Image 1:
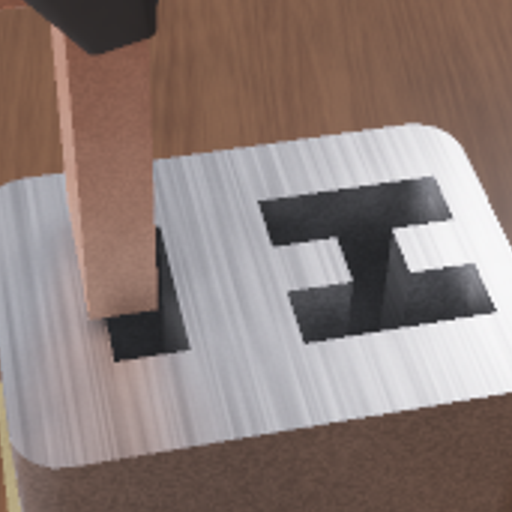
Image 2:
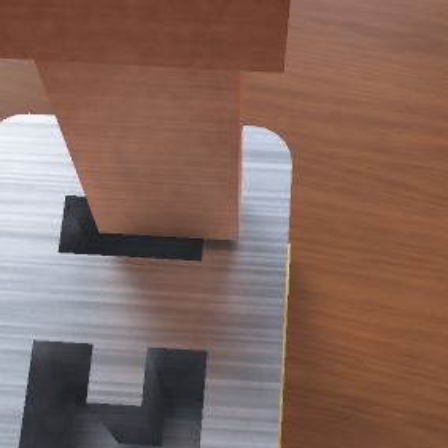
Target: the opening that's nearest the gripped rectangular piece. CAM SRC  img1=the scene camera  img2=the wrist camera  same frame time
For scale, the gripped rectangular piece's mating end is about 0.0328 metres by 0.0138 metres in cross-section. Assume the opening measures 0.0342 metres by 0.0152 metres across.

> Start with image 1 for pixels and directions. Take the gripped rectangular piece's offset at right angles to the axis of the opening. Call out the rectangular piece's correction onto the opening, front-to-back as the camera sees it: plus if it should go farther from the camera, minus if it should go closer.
-8.5 mm
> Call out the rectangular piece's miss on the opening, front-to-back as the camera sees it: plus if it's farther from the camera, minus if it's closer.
+8.5 mm
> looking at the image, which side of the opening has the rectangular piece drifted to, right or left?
left
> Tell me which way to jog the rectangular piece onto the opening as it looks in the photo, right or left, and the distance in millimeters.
Right, 5.1 millimeters
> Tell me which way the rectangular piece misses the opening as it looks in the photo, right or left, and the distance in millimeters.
Left, 5.1 millimeters
